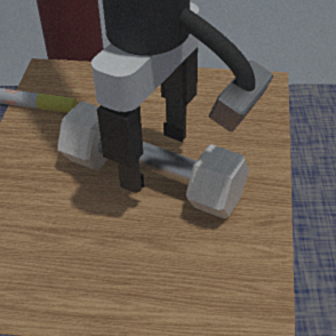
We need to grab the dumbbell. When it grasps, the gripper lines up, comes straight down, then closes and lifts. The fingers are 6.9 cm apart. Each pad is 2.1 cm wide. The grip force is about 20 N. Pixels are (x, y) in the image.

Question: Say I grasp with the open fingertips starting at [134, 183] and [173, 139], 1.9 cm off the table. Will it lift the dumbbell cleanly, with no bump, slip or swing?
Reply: Yes.
